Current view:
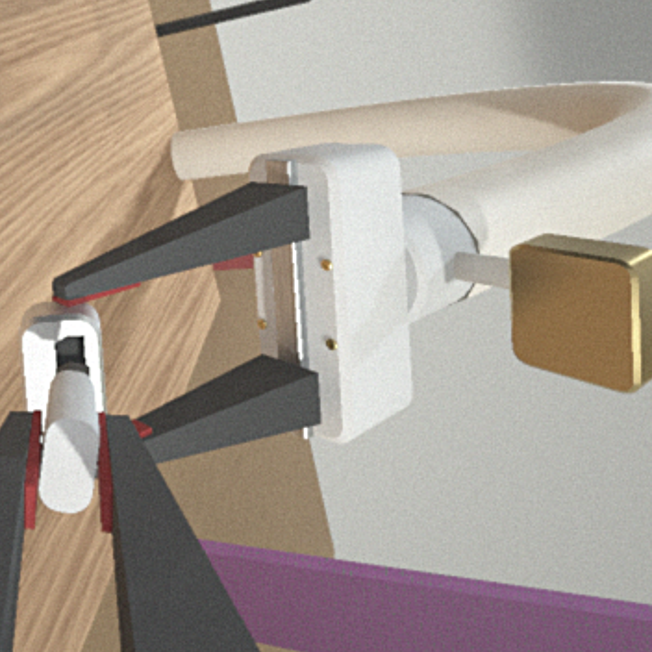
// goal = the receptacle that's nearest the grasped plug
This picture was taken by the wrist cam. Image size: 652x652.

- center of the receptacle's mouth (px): x=70, y=360
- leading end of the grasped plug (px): x=69, y=389
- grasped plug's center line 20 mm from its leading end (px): x=69, y=424
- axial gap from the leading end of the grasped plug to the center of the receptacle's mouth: 27 mm
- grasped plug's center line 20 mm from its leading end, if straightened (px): x=69, y=424
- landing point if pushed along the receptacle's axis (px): x=69, y=352
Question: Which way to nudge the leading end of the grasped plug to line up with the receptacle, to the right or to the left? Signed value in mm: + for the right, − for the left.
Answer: 0
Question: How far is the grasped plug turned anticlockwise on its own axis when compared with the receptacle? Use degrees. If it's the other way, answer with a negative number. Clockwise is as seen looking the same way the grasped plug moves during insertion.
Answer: -11.7
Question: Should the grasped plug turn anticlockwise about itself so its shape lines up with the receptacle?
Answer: yes
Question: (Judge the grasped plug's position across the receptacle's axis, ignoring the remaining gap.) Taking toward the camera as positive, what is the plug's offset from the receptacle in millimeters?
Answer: 3 mm
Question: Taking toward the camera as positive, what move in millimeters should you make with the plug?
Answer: -3 mm
